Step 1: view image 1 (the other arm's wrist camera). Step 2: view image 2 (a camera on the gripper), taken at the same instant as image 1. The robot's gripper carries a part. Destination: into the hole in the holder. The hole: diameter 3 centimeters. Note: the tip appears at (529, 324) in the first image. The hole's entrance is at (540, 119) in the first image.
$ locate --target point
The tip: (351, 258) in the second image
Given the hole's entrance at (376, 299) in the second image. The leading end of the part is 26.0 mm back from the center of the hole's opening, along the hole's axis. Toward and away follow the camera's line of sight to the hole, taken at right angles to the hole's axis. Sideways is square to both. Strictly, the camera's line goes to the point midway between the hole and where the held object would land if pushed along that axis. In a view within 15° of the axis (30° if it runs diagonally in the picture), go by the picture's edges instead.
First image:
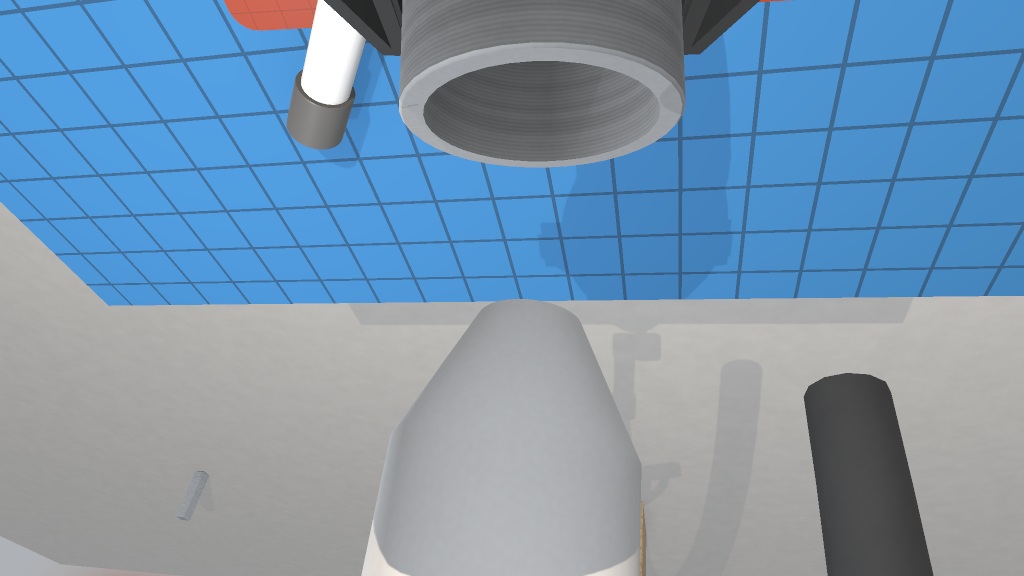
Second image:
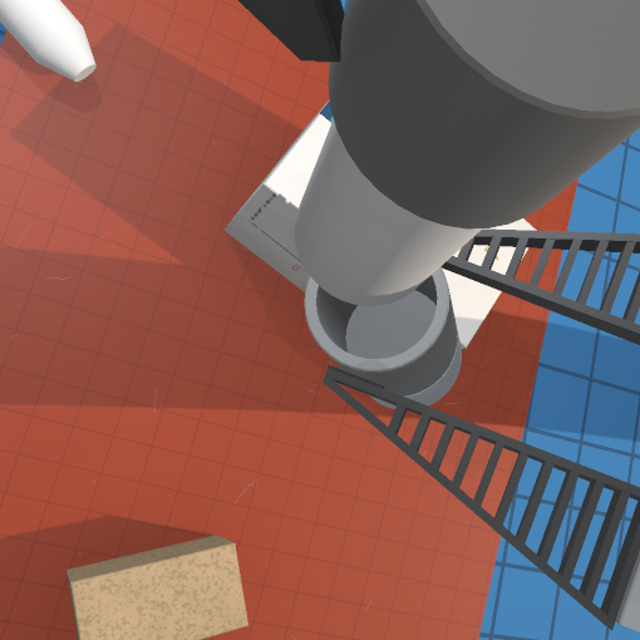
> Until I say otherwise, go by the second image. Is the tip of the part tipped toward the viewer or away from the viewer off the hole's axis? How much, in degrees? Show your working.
Tip at (351, 258)
50 mm back along its center line: (407, 178)
If it were straight, that would be at (298, 163)
The difference has a component of 55.7 px toward the viewer
At about 5.83 px/mm, that's 55.7 / 5.83 = 9.6 mm
Its rear end leans asin(9.6 / 50) = 11° that way, so its tip points away from the viewer
Final answer: away, 11°

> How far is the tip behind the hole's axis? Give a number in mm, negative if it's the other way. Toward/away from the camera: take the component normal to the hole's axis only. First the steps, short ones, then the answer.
The second image: tip at (351, 258), hole at (376, 299)
The first image: tip at (529, 324), hole at (540, 119)
Let g be the gap along the axis, d the offset away from the second image's camera, and s the offset to the right in the second image
s ≈ -0.6 mm
In the second image it looks 10.4 mm out along the axis: 0.29 g + 0.96 d = 10.4
In the first image it looks 24.9 mm out along the axis: 0.91 g + 0.31 d - 0.26 s = 24.9
Solving: g = 26.2 mm, d = 2.9 mm
Final answer: +2.9

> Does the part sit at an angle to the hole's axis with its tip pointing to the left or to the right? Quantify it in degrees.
left, 17°
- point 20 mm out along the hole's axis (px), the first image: (541, 272)
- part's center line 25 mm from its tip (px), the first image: (506, 531)
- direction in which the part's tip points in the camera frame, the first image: [0.11, -0.87, 0.48]
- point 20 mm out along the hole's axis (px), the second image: (364, 276)
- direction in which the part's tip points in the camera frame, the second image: [-0.32, 0.15, 0.94]
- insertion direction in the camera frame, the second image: [0.02, 0.19, 0.98]
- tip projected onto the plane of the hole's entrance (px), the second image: (369, 290)
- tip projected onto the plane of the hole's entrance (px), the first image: (529, 128)

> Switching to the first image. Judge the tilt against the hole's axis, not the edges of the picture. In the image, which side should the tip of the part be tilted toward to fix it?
Left
